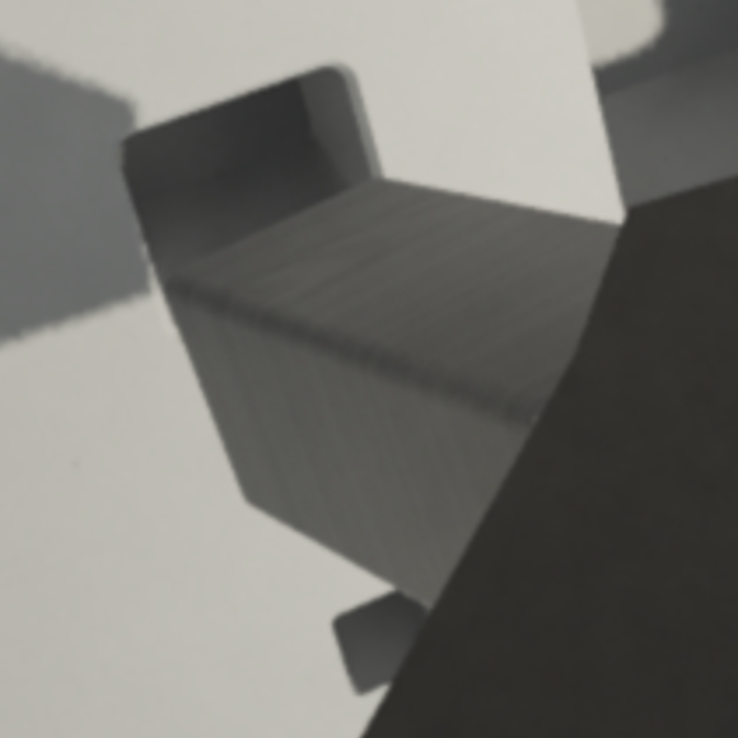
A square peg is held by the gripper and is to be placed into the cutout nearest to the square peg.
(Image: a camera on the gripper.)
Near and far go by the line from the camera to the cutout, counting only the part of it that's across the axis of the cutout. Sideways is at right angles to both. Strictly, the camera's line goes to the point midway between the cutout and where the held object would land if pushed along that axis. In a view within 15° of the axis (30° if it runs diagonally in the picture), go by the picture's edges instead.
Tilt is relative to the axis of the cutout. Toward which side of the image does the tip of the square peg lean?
Left
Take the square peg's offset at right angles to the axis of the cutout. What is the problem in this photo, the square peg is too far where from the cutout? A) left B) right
A
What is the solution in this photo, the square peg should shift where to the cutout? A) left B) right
B
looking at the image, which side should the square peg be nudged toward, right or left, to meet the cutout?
right
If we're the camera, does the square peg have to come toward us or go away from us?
away from us
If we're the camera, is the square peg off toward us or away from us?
toward us
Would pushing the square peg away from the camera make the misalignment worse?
No
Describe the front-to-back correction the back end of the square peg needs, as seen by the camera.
Leaning away from the camera
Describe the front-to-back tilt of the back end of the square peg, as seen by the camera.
Leaning toward the camera
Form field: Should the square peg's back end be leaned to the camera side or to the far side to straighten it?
The back end should be leaned 12° to the far side.
